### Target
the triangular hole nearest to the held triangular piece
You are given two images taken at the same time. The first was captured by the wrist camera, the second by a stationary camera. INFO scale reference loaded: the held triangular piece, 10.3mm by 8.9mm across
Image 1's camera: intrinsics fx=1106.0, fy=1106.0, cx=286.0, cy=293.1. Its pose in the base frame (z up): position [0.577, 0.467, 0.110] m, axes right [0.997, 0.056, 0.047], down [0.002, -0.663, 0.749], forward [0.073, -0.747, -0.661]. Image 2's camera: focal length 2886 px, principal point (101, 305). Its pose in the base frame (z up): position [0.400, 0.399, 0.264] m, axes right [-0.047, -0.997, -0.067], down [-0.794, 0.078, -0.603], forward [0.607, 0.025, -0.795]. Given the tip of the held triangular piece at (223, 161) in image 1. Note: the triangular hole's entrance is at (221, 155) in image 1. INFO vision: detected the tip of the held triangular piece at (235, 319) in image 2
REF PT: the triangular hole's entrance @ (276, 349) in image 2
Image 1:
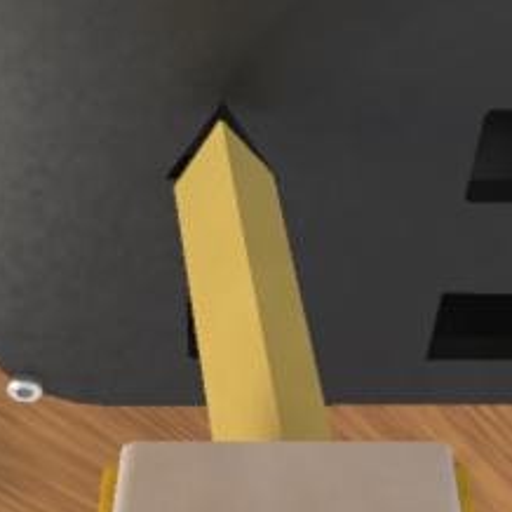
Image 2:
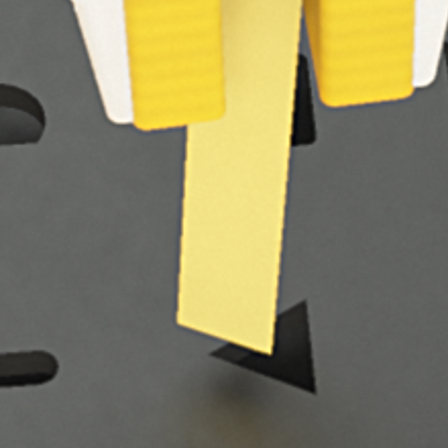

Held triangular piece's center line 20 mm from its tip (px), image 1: (253, 322)
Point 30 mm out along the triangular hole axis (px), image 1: (224, 378)
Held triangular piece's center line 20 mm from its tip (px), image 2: (245, 176)
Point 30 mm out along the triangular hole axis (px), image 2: (270, 165)
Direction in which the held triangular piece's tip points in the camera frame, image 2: [-0.02, 0.71, 0.71]
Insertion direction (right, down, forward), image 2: [0.07, 0.60, 0.79]
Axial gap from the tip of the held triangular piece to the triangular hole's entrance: 6 mm
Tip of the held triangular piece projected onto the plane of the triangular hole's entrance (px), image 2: (236, 352)
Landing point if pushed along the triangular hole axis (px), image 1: (222, 124)
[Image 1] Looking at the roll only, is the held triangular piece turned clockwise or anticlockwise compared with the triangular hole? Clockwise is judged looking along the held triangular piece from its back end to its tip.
Anticlockwise
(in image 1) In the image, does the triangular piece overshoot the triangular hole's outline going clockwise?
No.
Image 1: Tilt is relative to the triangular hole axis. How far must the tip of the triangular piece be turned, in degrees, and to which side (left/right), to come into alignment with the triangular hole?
7 degrees, right
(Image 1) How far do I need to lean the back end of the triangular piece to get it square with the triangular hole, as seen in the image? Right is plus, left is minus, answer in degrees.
-7°
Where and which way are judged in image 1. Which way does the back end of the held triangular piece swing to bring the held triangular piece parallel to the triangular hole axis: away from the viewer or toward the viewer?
Toward
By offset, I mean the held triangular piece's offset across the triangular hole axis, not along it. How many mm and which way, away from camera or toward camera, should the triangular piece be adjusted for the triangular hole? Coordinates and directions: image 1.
4 mm away from the camera.
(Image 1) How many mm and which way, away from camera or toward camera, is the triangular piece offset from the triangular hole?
4 mm toward the camera.
